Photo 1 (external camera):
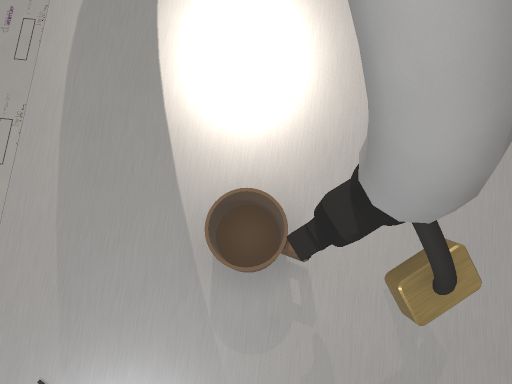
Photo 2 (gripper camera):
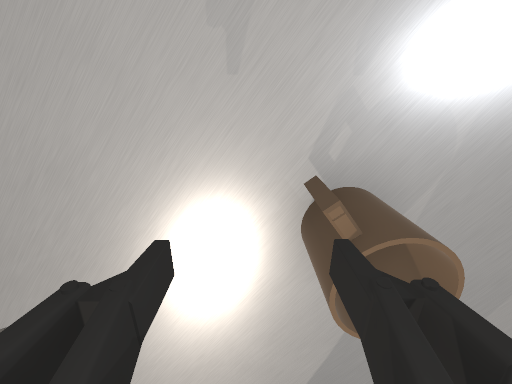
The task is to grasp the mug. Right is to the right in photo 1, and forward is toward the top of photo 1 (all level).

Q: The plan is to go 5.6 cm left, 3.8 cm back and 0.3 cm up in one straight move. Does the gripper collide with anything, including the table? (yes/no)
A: no
